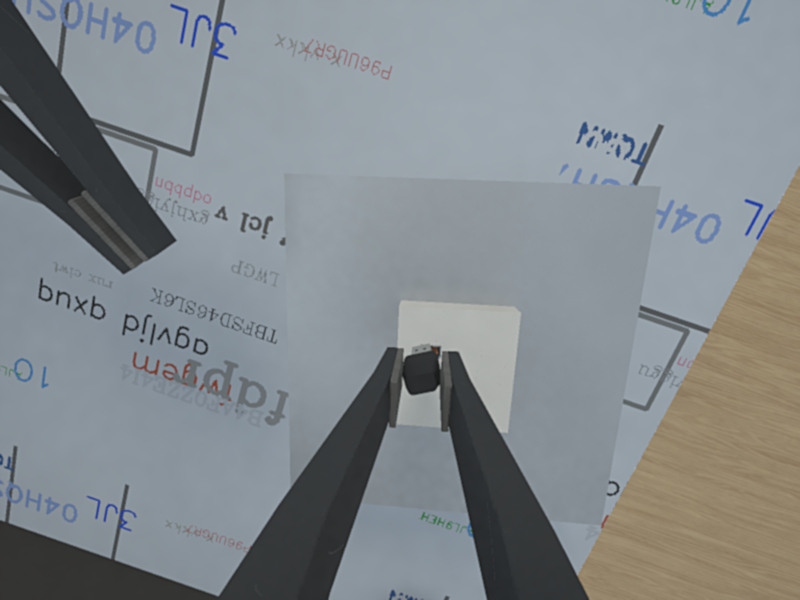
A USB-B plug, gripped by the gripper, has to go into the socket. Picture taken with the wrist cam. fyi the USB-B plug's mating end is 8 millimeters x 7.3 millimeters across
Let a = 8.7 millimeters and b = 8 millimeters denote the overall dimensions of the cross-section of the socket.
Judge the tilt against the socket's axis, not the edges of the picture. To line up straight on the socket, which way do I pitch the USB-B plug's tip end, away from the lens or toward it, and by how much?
Away from the lens, 2°

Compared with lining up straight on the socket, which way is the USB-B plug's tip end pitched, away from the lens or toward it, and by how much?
Toward the lens, 2°

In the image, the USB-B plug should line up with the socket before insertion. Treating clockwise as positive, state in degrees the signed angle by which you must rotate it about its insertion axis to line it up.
+17°

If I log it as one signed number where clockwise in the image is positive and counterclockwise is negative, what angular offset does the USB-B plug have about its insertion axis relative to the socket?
-17°

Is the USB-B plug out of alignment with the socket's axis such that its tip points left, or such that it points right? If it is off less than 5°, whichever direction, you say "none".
none

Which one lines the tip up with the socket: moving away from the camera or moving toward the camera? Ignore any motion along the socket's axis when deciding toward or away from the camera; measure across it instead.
Away

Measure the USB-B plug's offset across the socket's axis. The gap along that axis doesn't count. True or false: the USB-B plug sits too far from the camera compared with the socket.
False

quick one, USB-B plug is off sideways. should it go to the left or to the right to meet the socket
to the right

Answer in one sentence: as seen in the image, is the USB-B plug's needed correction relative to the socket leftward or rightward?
Its needed correction is rightward.

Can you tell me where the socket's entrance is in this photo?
[430, 354]

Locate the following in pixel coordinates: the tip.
[422, 352]

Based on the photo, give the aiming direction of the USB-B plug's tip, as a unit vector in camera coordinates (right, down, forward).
[0.08, -0.24, 0.97]

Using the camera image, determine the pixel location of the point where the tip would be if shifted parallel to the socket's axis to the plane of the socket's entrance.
[423, 346]

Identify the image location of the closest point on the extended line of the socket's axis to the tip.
[430, 360]

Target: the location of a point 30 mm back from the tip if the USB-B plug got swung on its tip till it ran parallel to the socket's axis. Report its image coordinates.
[421, 379]
